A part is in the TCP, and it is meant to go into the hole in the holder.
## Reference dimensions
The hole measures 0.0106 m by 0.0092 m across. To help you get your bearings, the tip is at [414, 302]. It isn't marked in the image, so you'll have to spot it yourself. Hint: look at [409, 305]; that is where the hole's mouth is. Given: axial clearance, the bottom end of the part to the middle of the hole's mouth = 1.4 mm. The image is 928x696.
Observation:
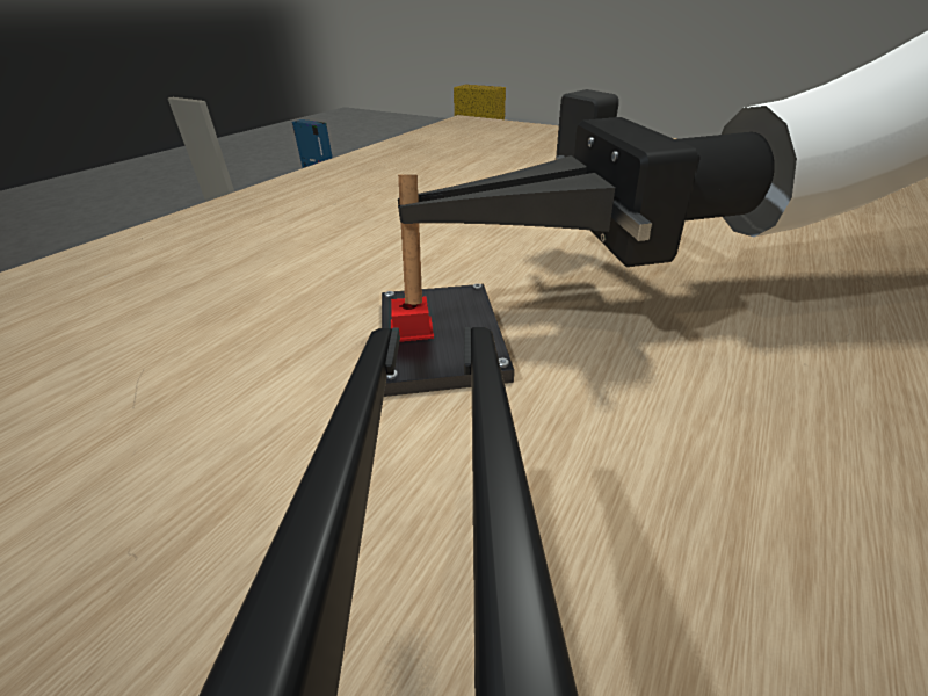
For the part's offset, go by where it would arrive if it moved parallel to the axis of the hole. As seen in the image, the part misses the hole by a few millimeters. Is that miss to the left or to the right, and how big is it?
To the right, 3.5 mm

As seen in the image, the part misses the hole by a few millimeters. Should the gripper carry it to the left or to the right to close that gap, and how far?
To the left, 3.5 mm

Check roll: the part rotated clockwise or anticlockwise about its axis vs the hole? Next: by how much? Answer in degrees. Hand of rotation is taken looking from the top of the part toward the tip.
Can't tell exactly from this view: probably between 26° clockwise and 4° anticlockwise. I'd look again from closer, or from another side.

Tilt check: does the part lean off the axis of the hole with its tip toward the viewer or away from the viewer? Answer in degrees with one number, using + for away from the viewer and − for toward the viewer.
-16

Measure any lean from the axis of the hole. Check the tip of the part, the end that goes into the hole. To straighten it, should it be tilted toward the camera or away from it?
Away from it

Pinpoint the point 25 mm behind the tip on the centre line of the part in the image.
[413, 260]

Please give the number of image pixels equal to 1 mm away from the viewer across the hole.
0.9

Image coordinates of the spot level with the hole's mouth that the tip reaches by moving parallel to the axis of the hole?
[415, 304]
